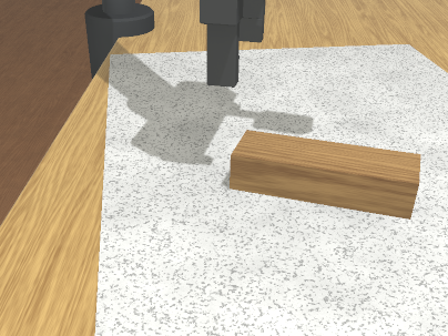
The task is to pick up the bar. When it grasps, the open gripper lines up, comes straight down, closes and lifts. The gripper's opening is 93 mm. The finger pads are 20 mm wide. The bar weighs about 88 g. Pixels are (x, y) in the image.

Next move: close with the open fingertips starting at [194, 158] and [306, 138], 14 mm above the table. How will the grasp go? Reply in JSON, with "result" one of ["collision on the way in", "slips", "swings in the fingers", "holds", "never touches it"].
{"result": "slips"}
